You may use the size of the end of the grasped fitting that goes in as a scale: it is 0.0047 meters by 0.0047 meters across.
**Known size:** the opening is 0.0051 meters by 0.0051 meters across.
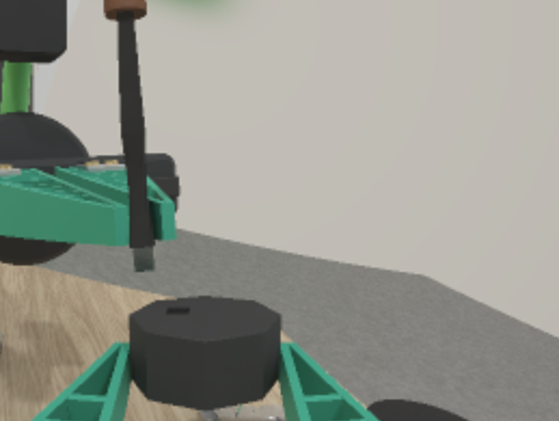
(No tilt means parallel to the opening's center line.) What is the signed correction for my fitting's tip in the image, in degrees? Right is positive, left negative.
-5°
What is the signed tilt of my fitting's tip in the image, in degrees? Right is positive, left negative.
5°
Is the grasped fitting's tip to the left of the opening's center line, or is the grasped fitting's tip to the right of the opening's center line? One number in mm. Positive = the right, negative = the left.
-8
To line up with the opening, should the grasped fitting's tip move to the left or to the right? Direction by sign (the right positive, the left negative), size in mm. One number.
8
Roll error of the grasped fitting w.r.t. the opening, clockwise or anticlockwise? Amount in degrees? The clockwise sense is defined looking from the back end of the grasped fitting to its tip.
Can't tell exactly from this view: probably between 26° clockwise and 24° anticlockwise. I'd look again from closer, or from another side.
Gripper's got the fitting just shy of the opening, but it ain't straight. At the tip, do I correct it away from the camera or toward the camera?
Away
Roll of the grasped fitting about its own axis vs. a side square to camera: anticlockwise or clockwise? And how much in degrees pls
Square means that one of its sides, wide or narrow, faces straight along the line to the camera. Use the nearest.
Hard to tell from this view: probably between 23° clockwise and 28° anticlockwise. I'd look again from closer, or from another side.
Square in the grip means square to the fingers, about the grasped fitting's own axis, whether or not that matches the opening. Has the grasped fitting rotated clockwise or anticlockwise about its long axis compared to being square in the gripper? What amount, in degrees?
Can't tell exactly from this view: somewhere between 60° clockwise and 9° clockwise. I'd look again from closer, or from another side.
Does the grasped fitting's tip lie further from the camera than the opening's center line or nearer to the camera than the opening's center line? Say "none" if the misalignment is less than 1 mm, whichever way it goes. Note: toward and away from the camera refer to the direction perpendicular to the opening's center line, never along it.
further
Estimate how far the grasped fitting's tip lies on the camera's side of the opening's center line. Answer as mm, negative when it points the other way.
-7
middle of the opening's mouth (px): (178, 310)
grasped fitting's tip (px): (145, 270)
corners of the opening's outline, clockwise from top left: (167, 307), (189, 307), (189, 314), (166, 313)
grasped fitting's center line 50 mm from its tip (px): (128, 66)
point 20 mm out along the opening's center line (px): (177, 226)
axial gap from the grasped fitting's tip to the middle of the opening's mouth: 8 mm
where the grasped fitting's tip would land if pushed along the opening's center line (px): (145, 301)
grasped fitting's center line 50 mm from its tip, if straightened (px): (145, 62)
